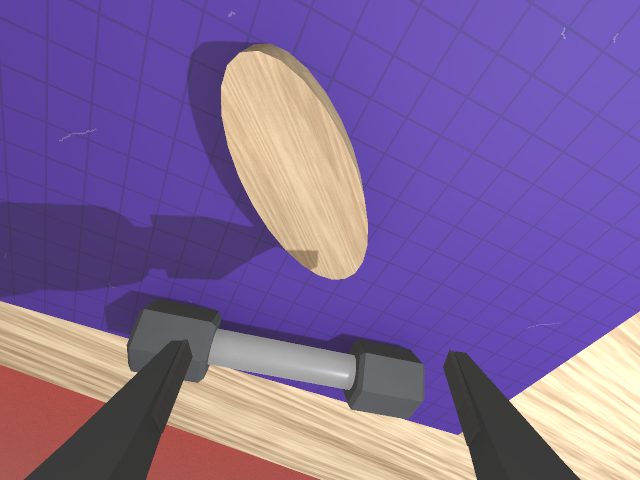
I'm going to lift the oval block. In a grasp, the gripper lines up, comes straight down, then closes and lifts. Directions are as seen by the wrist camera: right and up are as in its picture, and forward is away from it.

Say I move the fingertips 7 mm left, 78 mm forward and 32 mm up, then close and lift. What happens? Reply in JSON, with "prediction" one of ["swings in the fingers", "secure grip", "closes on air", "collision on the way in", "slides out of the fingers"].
{"prediction": "slides out of the fingers"}

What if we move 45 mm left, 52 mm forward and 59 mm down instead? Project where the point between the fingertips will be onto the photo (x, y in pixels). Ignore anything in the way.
(229, 435)

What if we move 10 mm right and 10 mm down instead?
(345, 381)

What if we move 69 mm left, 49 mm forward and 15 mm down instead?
(180, 350)

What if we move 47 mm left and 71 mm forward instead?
(235, 311)

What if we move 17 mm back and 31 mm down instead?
(317, 472)

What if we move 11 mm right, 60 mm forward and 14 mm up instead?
(339, 289)

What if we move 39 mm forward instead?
(318, 325)

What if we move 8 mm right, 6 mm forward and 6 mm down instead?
(338, 363)
